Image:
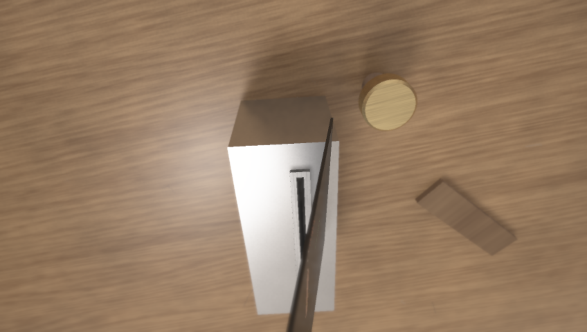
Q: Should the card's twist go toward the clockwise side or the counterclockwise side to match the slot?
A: counterclockwise
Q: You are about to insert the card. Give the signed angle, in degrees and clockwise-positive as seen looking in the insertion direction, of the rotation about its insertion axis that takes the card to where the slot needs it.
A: -3°
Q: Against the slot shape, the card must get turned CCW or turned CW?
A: CCW
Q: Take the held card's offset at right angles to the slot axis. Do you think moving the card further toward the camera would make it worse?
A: Yes
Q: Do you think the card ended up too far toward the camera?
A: Yes
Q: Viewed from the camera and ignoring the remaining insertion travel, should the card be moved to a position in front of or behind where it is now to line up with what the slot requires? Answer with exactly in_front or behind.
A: behind
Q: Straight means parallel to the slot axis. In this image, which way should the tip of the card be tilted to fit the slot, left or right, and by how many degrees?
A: Left, 12 degrees
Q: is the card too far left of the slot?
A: no
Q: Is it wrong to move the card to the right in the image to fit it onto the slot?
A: Yes
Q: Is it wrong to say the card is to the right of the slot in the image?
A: No
